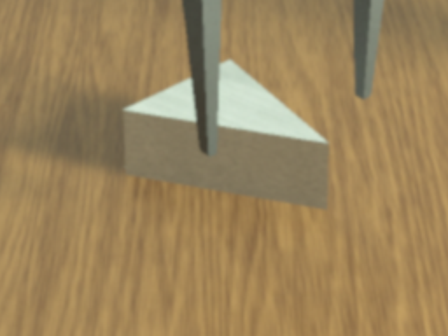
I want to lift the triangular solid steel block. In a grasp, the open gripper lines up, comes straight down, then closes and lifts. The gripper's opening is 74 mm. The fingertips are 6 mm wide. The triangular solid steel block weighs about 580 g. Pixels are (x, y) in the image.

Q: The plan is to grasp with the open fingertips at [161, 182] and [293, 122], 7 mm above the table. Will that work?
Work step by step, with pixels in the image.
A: Way in: clear.
The fingers overlap it by 22 mm from their tips.
Width at the pads: 44 mm
Once gripped, the pads press on it about 20° from head-on.
Weight: about 580 g
Center of mass: [226, 135], 1 mm horizontally from the middle of where it's gripped
The pads can hold that.
Answer: Yes.
